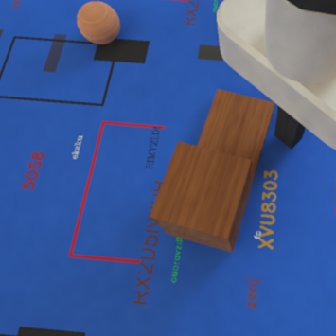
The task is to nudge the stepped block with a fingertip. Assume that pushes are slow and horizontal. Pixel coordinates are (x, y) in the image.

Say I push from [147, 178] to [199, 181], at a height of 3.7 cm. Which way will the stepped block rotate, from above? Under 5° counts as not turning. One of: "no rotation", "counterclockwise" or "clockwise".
no rotation
